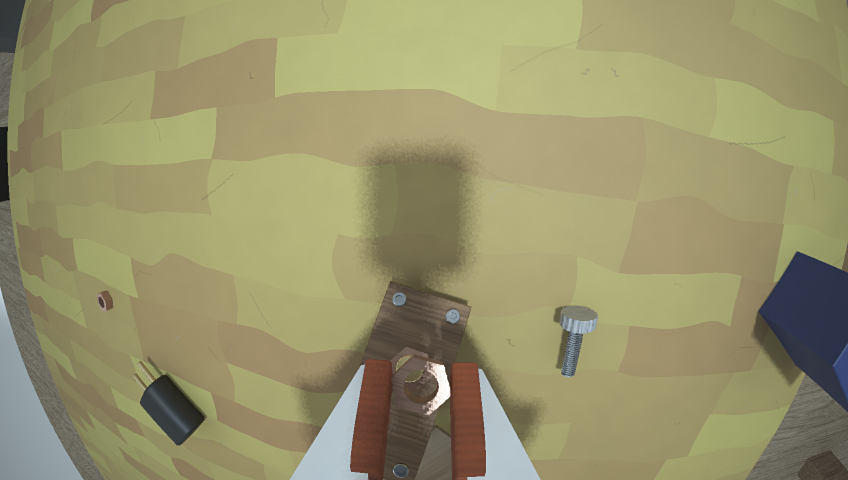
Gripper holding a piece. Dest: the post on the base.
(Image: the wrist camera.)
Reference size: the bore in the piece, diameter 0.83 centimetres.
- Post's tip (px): (409, 368)
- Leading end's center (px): (421, 381)
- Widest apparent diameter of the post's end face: 27 px
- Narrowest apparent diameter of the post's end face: 27 px
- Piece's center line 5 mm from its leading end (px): (421, 385)
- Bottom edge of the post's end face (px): (409, 382)
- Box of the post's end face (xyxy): [395, 355, 423, 382]
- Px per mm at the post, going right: 3.6
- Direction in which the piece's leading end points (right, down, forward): [0.00, 0.20, 0.98]
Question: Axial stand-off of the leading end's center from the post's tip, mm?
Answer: Hard to tell when looking along the axis: about 7 to 18 mm. A look from the side would help.
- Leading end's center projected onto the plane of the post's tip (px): (421, 380)
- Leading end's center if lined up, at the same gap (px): (408, 368)
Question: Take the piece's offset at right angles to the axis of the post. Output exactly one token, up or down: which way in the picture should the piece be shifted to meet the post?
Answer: up
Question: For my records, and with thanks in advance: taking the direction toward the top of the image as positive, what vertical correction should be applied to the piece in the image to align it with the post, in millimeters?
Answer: +3.3 mm
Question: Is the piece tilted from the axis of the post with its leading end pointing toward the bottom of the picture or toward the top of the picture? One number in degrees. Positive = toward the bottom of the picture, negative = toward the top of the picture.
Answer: -9
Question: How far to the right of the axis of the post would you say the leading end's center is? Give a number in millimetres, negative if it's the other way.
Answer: 3.2
